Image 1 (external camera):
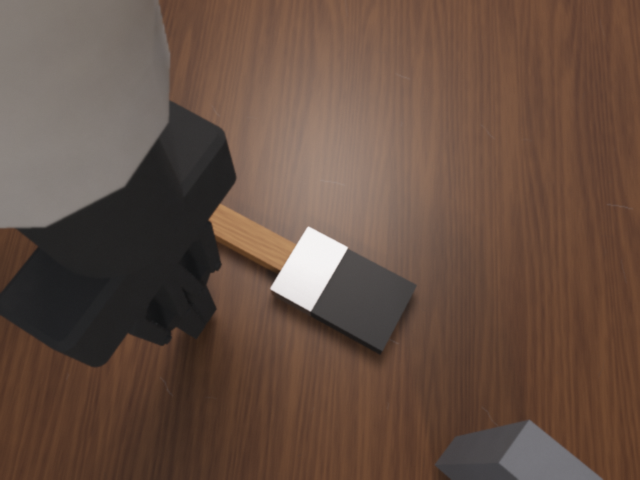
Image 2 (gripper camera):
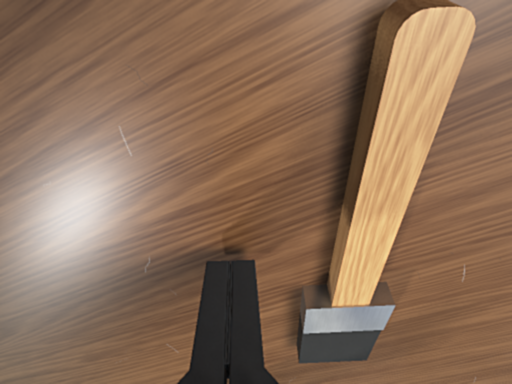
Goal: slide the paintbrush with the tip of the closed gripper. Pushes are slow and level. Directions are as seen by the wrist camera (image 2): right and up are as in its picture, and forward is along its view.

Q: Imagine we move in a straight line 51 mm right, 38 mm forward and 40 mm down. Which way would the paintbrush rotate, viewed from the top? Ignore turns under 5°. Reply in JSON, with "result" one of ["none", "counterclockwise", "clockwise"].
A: {"result": "counterclockwise"}
